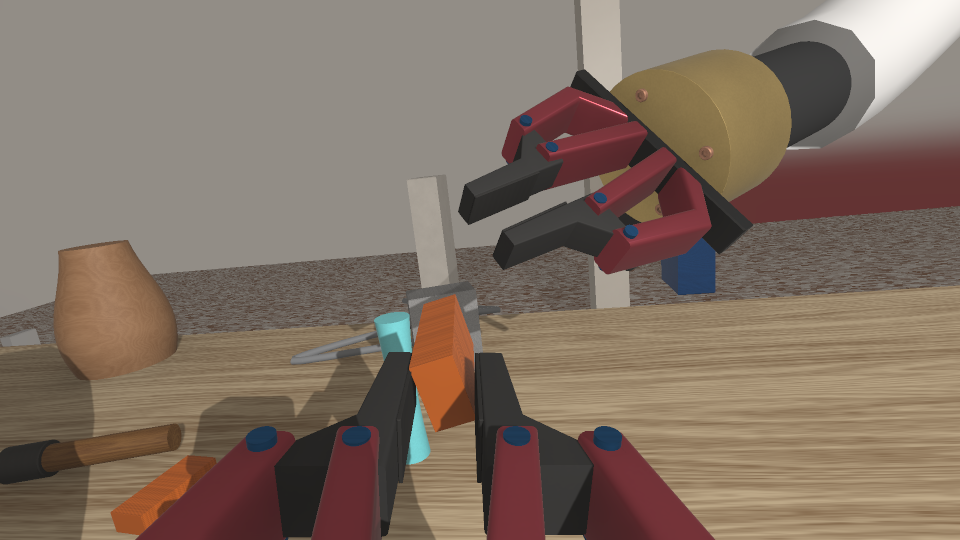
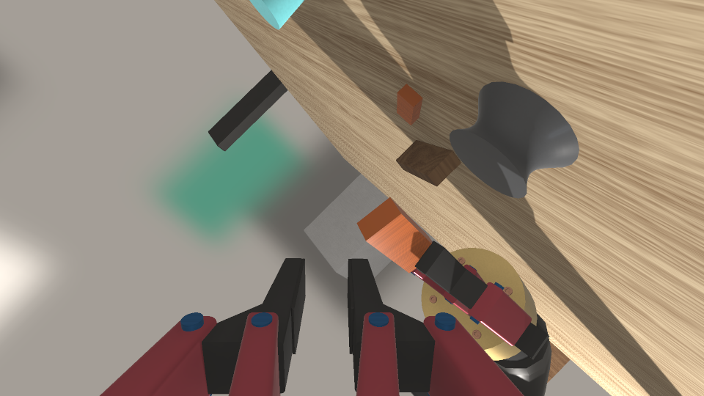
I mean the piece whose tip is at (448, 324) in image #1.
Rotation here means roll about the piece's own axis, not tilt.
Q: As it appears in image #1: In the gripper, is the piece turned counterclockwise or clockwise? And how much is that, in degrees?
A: 19° counterclockwise

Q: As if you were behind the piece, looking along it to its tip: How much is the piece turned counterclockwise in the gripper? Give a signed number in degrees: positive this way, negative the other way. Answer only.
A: 19

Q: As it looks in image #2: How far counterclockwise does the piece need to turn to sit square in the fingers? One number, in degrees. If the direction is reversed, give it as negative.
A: 19

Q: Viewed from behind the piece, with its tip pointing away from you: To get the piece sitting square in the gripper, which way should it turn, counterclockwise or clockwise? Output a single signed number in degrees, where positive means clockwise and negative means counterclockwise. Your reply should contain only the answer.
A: 19
